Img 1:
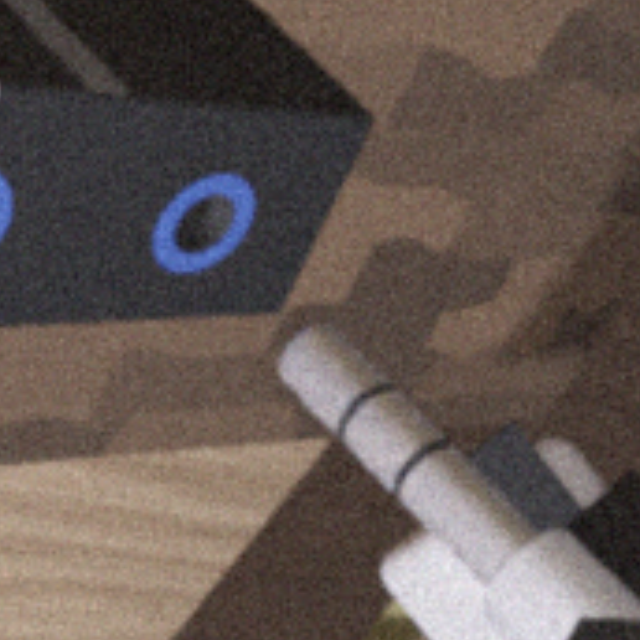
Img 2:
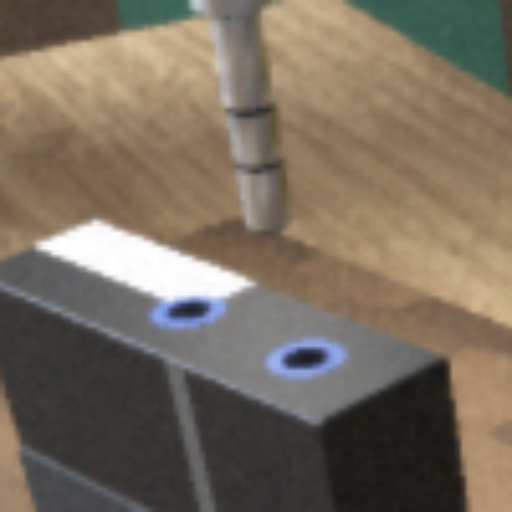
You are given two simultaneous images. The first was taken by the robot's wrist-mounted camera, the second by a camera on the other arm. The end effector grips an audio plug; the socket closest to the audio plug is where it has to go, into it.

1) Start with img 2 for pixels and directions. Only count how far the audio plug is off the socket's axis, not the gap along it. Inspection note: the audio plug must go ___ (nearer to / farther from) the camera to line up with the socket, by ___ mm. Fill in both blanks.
Nearer to, 2.8 mm
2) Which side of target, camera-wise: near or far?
Far.
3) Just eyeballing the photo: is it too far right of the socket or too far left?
It's too far left.
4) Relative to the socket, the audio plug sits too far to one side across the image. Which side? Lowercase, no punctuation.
left
